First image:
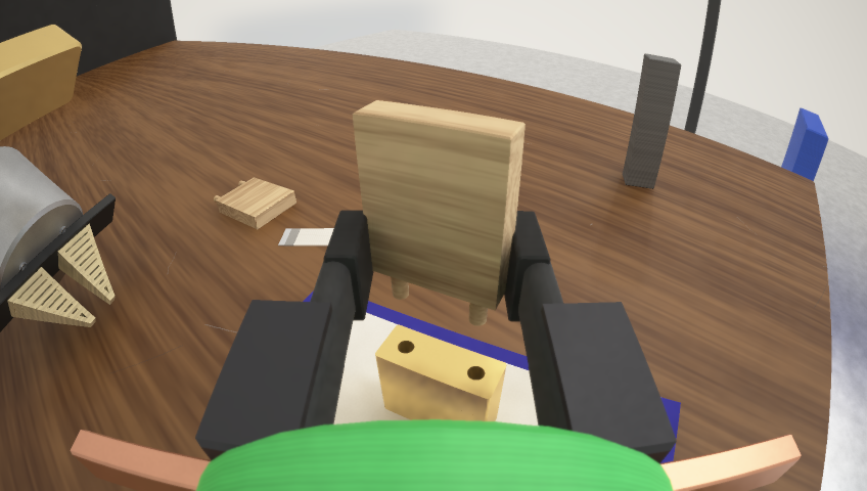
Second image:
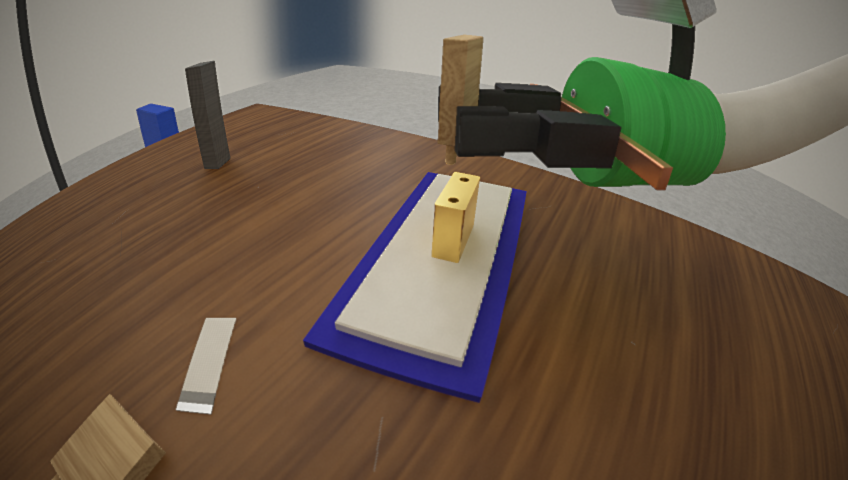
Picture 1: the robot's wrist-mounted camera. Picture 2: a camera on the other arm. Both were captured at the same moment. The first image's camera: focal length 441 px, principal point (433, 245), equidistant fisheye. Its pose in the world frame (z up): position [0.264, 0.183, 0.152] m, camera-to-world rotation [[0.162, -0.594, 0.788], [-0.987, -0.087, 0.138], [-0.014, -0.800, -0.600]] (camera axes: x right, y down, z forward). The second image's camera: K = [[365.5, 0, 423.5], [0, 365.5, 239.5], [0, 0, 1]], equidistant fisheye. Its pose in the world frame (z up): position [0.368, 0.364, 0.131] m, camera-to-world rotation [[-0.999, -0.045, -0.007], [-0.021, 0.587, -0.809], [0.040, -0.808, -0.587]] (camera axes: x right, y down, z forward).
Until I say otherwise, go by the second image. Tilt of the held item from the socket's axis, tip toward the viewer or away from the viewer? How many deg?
0°
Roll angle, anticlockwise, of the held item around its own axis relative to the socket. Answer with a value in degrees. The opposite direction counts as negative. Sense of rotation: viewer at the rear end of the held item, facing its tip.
0
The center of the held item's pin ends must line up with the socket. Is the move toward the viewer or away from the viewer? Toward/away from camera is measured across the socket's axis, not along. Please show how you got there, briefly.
The second image: tip at (456, 153), socket at (459, 189)
The first image: tip at (438, 307), socket at (440, 359)
Let g be the gap along the axis, d the offset away from the second image's camera, and s the offset to the right in the second image
s ≈ -2.9 mm
In the second image it looks 17.2 mm out along the axis: 0.89 g + 0.46 d = 17.2
In the first image it looks -0.5 mm across the axis (right is positive): 0.97 d - 0.25 s = -0.5
Solving: g = 20.0 mm, d = -1.3 mm
Final answer: Away
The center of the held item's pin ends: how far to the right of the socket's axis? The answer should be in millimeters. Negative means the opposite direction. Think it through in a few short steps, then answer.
Tip at (456, 153), socket at (459, 189)
Gap along the axis ≈ 20.1 mm
Pushed straight in, it lands at (453, 189)
Its miss has a component of 5.7 px to the left
Scale that way ≈ 1.94 px/mm
Offset = 5.7 / 1.94 = 2.9 mm
Final answer: -2.9
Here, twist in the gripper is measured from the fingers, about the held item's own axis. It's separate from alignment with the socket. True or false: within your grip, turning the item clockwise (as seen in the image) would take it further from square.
True
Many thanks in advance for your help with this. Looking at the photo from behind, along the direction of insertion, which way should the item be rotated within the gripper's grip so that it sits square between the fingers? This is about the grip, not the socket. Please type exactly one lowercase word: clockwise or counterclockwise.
counterclockwise
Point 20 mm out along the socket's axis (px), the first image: (439, 315)
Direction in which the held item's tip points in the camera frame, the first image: [0.01, 0.80, 0.60]
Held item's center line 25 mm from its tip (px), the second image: (460, 104)
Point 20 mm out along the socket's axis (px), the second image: (462, 153)
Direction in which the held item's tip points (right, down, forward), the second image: [-0.04, 0.81, 0.59]
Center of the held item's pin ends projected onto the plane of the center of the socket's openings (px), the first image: (438, 352)
